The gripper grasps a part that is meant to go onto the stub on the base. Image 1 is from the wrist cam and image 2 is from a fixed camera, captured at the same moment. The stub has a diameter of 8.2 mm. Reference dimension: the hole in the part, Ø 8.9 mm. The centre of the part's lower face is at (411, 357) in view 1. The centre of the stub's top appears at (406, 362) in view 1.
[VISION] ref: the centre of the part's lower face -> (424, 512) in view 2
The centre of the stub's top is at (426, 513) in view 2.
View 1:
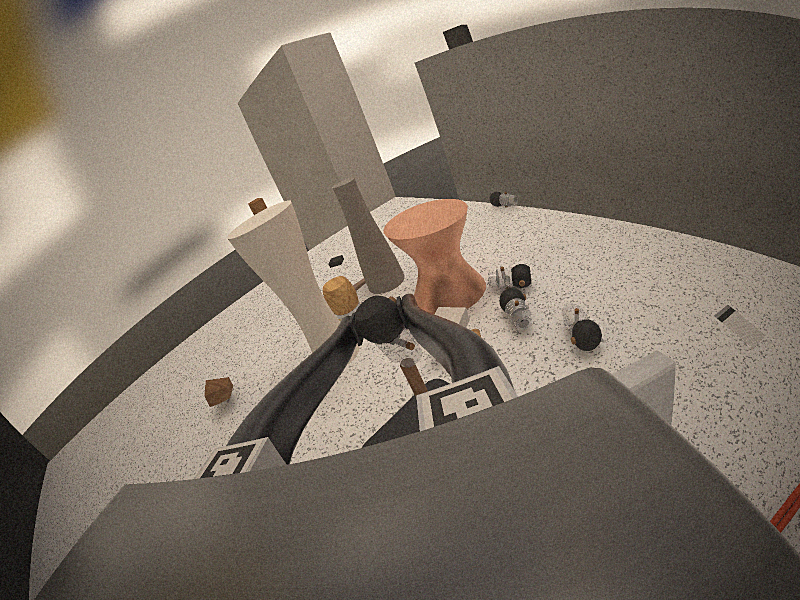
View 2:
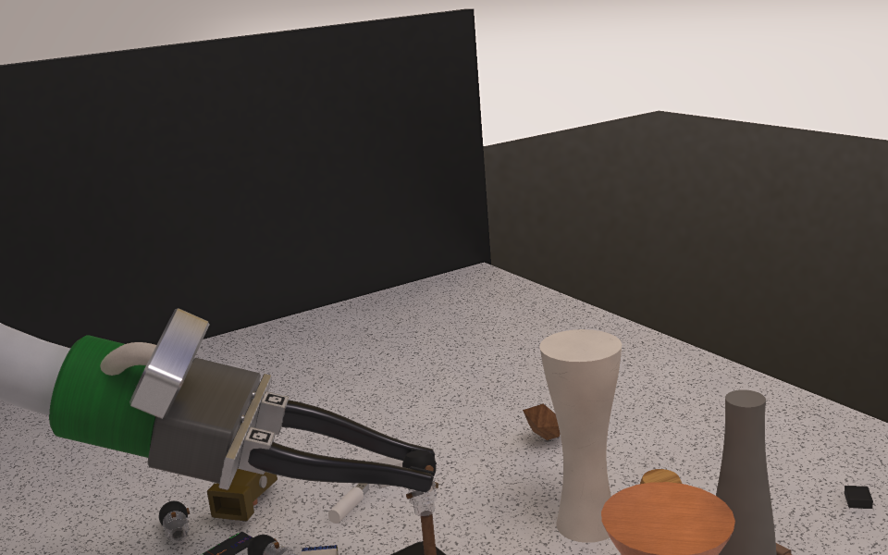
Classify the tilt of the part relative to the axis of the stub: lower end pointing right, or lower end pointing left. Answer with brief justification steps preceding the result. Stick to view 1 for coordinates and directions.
Lower end at (411, 357)
30 mm back along its center line: (380, 322)
If it were straight, that would be at (392, 315)
The difference has a component of 13.1 px left
At about 2.06 px/mm, that's 13.1 / 2.06 = 6.4 mm
Its top leans asin(6.4 / 30) = 12° that way, so its lower end points right
Final answer: Right

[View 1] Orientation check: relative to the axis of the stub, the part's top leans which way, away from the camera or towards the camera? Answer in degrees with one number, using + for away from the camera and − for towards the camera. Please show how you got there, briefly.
Lower end at (411, 357)
30 mm back along its center line: (380, 322)
If it were straight, that would be at (392, 315)
The difference has a component of 0.1 px towards the camera
At about 1.17 px/mm, that's 0.1 / 1.17 = 0.1 mm
Its top leans asin(0.1 / 30) = 0° that way
Final answer: 0
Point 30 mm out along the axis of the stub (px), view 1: (387, 322)
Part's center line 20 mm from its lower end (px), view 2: (421, 483)
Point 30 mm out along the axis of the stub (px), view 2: (422, 474)
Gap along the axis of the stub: 3.2 mm
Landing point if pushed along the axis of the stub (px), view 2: (425, 516)
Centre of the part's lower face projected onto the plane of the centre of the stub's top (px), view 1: (413, 361)
